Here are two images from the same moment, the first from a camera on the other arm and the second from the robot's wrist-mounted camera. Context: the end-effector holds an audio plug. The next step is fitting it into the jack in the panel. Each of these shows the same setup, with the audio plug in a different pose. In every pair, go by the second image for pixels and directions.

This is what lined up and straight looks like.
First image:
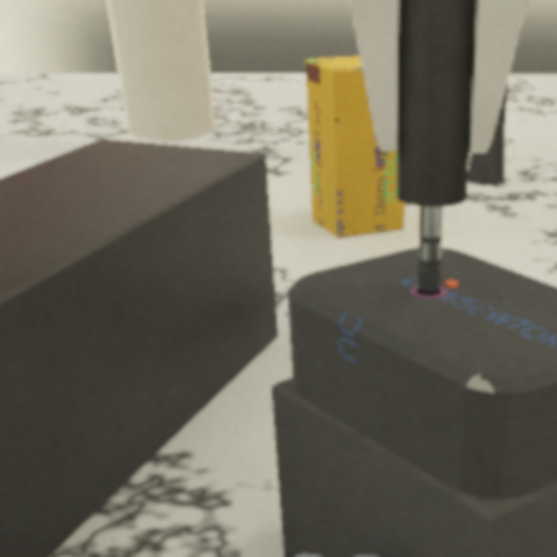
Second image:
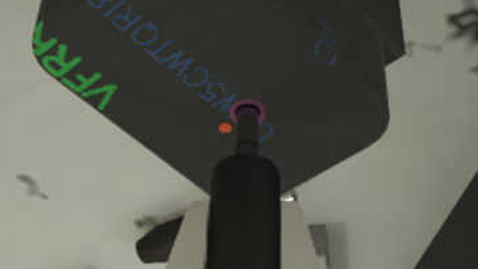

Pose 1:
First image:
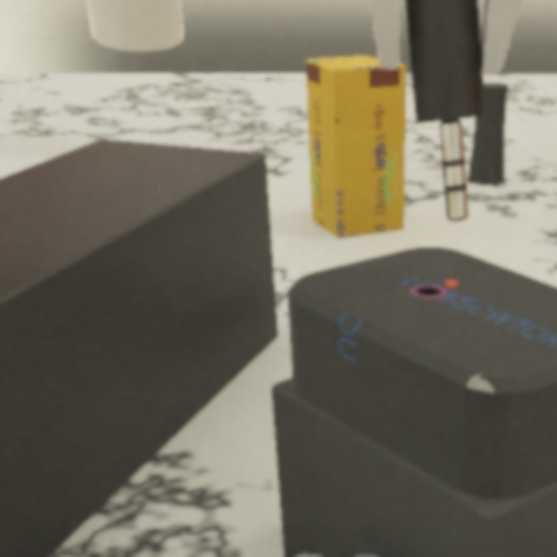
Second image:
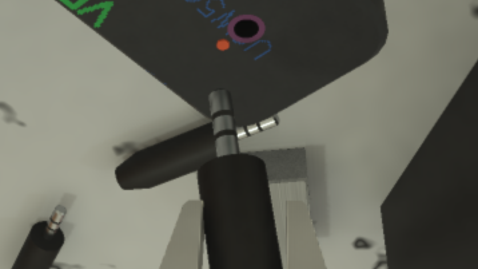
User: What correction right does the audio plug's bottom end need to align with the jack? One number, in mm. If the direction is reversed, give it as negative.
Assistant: +4.4
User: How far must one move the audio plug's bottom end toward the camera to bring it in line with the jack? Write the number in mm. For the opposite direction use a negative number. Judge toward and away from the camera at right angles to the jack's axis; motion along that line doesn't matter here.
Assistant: +4.2
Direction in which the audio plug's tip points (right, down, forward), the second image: [-0.10, -0.90, 0.43]
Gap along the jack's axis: 9.7 mm

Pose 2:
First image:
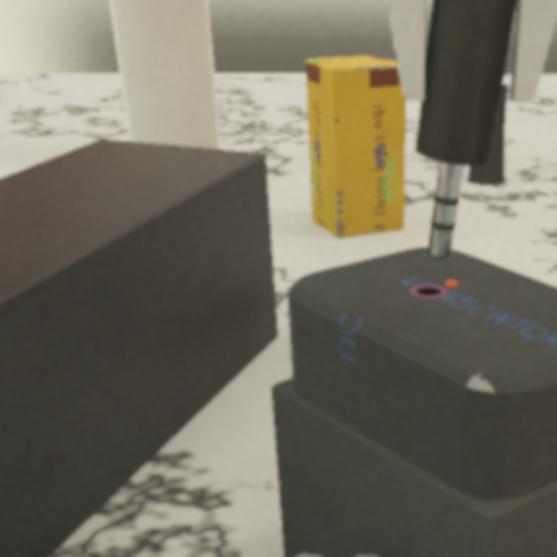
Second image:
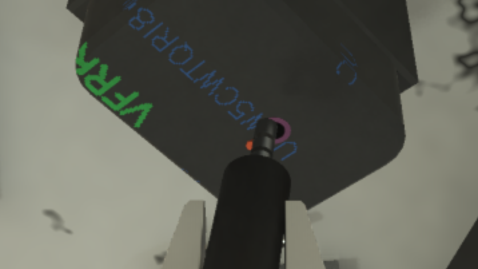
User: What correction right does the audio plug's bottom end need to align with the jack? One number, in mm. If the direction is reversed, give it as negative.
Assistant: +1.1
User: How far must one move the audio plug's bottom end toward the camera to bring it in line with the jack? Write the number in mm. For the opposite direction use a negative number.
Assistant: -8.1
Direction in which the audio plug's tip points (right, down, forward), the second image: [0.19, -0.68, 0.70]
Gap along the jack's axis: 8.1 mm
